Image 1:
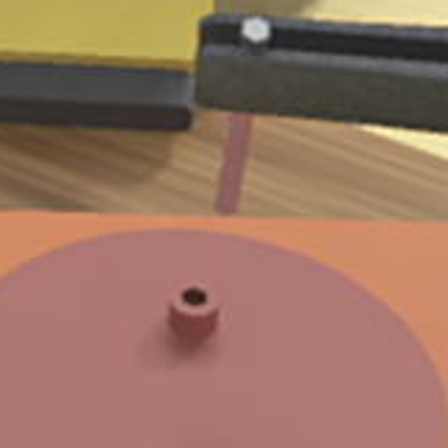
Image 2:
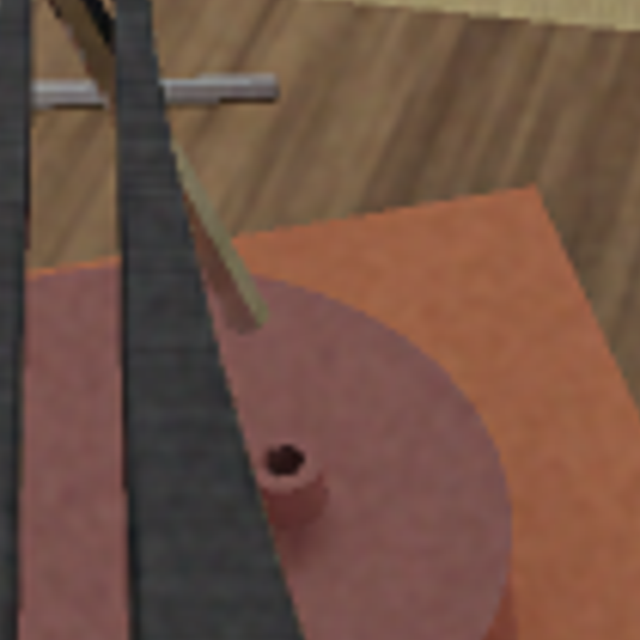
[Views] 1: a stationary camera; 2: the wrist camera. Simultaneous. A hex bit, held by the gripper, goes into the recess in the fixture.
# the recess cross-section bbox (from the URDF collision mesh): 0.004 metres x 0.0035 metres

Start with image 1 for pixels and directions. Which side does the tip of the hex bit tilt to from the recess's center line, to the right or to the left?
Left

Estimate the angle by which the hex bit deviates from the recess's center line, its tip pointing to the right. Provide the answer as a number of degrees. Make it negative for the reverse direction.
-3

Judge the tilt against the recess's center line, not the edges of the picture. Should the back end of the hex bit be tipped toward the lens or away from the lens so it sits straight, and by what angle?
Away from the lens, 17°

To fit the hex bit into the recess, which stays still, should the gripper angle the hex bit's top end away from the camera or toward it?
Angle the top end 17 degrees away from the camera.

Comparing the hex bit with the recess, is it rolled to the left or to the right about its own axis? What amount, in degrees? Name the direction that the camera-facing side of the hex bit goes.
Unclear from this view: probably between 22° left and 11° right. A closer look or another angle would help.

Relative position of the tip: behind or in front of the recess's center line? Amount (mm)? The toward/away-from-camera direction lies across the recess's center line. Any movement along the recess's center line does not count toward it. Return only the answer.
In front, 1 mm
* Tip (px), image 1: (225, 206)
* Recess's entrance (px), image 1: (194, 297)
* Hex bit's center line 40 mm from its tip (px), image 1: (255, 34)
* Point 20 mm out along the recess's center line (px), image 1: (203, 182)
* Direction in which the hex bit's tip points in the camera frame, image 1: [0.01, 0.65, 0.76]
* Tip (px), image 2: (249, 321)
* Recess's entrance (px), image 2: (282, 460)
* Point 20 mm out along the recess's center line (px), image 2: (262, 269)
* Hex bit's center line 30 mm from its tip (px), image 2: (92, 33)
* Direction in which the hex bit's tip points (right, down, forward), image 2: [0.41, 0.75, 0.52]
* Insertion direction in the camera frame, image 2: [0.12, 0.85, 0.52]
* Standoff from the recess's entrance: 18 mm
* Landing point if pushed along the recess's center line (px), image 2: (268, 489)
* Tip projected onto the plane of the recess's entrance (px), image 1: (217, 306)
